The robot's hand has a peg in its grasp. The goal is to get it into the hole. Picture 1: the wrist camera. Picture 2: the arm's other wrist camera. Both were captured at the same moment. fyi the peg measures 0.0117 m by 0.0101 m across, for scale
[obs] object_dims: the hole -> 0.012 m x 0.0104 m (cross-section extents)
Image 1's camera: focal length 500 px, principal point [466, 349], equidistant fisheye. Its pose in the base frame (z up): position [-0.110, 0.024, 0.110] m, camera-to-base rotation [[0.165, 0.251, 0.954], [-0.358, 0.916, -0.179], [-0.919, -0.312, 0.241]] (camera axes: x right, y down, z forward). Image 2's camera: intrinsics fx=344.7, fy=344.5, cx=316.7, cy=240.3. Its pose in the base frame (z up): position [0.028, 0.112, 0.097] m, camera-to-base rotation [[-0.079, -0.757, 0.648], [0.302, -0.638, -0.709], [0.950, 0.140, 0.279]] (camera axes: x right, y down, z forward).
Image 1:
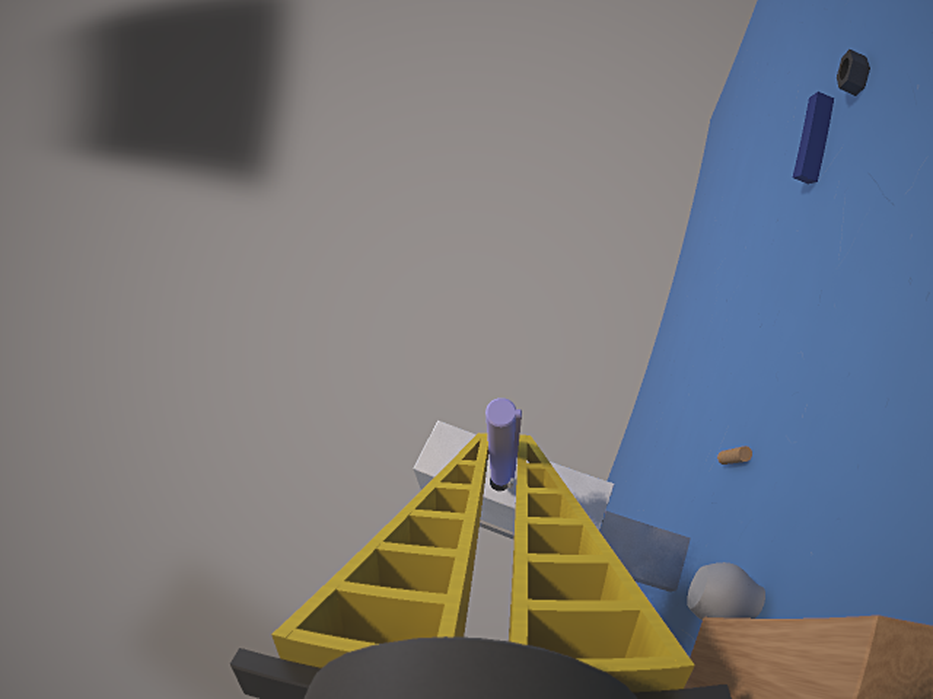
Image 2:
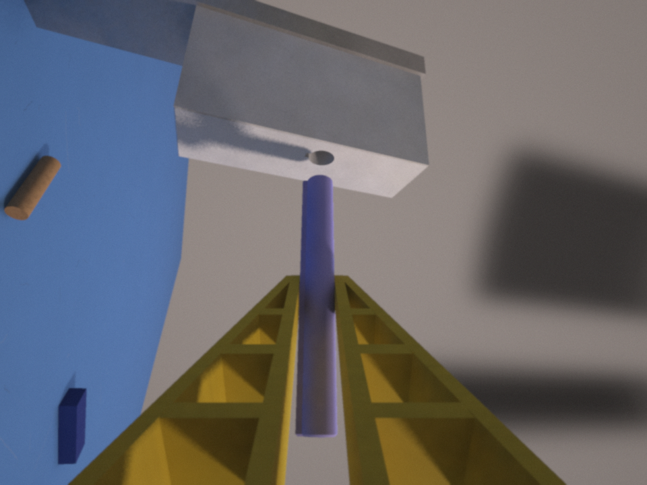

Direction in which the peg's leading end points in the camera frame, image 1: [0.06, 0.47, 0.88]
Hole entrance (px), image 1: [499, 481]
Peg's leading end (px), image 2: [319, 181]
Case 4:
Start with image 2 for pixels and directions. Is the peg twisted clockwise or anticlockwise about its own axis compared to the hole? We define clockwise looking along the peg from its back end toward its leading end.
Anticlockwise
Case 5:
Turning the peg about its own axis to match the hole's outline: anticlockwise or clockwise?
Clockwise
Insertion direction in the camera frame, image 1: [0.03, 0.56, 0.83]
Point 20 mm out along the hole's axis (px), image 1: [501, 468]
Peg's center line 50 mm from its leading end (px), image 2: [319, 306]
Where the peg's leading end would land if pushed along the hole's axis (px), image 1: [500, 483]
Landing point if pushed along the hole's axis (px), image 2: [320, 157]
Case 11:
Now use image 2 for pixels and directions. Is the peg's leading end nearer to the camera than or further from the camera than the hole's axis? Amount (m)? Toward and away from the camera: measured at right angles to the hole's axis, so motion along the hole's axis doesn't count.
Nearer, 0.001 m
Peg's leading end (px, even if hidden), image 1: [501, 475]
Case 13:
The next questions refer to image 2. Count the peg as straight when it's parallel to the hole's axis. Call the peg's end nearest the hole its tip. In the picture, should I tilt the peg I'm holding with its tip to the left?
No
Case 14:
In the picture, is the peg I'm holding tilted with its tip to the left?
Yes
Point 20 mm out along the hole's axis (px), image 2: [320, 202]
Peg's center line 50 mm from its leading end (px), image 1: [501, 445]
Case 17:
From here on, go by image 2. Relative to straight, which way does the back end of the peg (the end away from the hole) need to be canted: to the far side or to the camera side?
Far side
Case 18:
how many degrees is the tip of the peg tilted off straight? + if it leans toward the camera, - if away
-6.0°
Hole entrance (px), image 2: [321, 158]
